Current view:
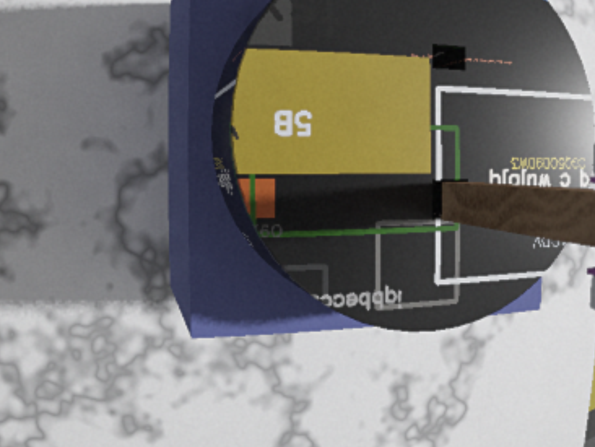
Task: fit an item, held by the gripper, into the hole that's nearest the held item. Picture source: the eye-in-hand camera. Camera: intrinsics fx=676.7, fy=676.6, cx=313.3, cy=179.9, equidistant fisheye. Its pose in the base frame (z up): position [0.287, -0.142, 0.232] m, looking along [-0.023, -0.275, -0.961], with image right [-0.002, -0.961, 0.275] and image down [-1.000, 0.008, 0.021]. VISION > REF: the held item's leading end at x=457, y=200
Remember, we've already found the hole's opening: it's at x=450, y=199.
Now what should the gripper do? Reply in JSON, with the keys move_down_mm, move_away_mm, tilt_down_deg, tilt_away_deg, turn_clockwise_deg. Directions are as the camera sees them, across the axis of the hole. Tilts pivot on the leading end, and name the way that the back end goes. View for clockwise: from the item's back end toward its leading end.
{"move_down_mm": -0.1, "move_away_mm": -0.1, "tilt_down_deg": 0, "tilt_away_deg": 0, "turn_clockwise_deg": 0}
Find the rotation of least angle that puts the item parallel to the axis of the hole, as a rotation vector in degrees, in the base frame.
[0, 0, 0]
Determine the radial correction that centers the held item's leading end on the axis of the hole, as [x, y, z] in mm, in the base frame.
[0.1, 0.1, 0.0]
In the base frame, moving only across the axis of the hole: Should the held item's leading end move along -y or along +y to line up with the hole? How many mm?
0.1 mm +y
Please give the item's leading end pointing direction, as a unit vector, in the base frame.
[0.01, 0.00, -1.00]
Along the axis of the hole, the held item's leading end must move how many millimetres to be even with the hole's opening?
3.2 mm
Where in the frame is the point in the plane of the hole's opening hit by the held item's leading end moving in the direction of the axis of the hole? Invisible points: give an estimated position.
x=450, y=200
